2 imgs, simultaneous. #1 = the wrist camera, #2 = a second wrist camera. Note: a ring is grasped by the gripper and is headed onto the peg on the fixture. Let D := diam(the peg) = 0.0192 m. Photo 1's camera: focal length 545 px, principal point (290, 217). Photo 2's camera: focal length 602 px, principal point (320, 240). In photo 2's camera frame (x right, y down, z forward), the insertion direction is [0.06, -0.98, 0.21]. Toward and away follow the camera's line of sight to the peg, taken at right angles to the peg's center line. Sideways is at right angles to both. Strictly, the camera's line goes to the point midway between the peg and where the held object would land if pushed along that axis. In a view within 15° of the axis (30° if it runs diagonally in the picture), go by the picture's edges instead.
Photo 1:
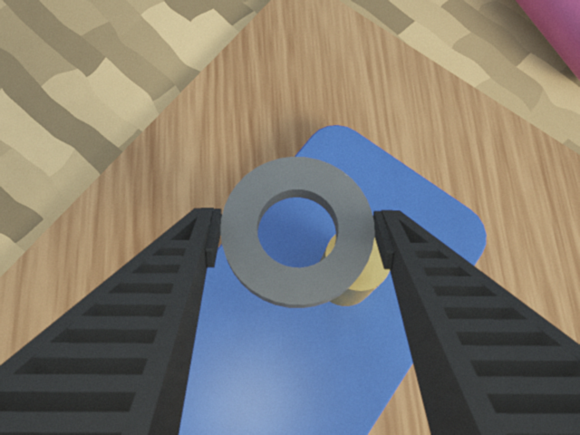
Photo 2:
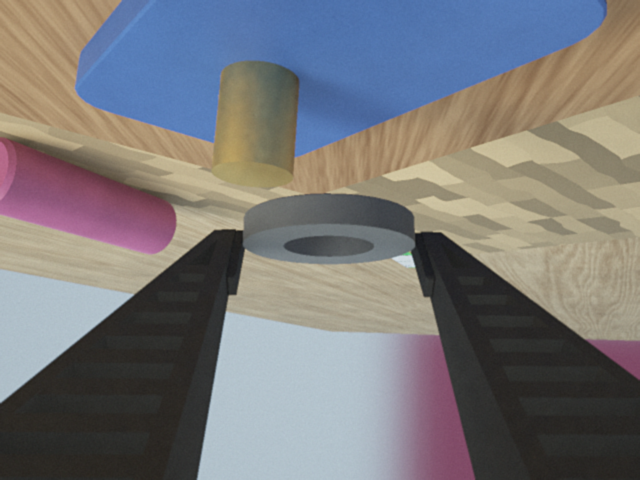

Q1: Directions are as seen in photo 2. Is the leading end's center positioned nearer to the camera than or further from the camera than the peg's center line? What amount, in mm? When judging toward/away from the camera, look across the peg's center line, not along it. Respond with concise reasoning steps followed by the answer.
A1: Photo 2: leading end at (328, 219), peg at (252, 175)
Photo 1: leading end at (296, 234), peg at (358, 257)
Let g be the gap along the axis, d the offset away from photo 2's camera, and s the offset to the right in photo 2
s ≈ 18.8 mm
In photo 2 it looks 8.8 mm out along the axis: 0.95 g + 0.3 d - 0.02 s = 8.8
In photo 1 it looks -4.7 mm out along the axis: 0.33 g + 0.78 d - 0.53 s = -4.7
Solving: g = 8.7 mm, d = 3.1 mm
So: 3.1 mm further
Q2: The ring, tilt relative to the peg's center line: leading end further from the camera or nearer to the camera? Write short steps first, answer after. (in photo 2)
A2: If it were straight, the ring would be seen about 76° from end-on
It's seen about 74° from end-on
Its tail end leans 76 - 74 = 2° nearer to the camera, so its leading end points further from the camera
So: Further
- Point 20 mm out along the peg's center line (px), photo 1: (373, 237)
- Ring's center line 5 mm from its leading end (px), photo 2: (328, 239)
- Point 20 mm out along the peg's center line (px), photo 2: (245, 258)
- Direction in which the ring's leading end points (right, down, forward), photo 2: [0.01, -0.97, 0.24]
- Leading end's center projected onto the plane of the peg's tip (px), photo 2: (330, 184)
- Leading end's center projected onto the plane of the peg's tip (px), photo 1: (294, 243)
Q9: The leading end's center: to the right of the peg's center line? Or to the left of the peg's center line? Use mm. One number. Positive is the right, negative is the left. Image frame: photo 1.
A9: -18.4
